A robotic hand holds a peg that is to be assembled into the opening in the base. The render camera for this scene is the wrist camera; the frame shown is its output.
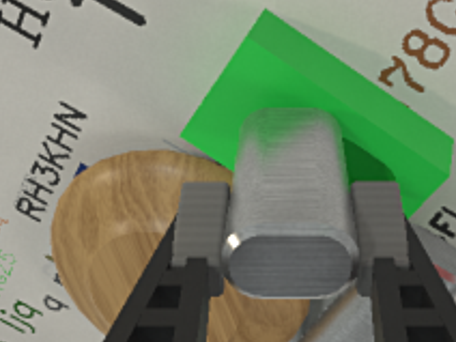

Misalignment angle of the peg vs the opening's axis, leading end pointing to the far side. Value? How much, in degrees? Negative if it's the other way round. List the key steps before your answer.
If it were straight, the peg would be seen about 32° from end-on
It's seen about 22° from end-on
Its tail end leans 32 - 22 = 10° to the near side, so its leading end points to the far side
So: 10

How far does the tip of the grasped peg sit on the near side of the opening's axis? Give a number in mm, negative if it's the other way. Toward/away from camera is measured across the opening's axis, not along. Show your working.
Leading end at (290, 135), opening at (350, 173)
Gap along the axis ≈ 3.4 mm
Pushed straight in, it lands at (294, 126)
Its miss has a component of 25.0 px to the near side
Scale that way ≈ 4.31 px/mm
Offset = 25.0 / 4.31 = 5.8 mm
So: 5.8

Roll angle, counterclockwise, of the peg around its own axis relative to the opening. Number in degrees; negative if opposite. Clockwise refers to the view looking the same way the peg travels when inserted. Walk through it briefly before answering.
Across its leading end, its midline runs from (246, 135) to (334, 135)
Matched to the opening, that would run from (253, 112) to (326, 157)
So it's rolled about 33° counterclockwise
So: 33

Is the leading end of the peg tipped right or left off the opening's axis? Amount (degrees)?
10 deg left
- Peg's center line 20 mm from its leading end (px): (290, 179)
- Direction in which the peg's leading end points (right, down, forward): [0.00, -0.40, 0.92]
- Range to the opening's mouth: 16.7 cm
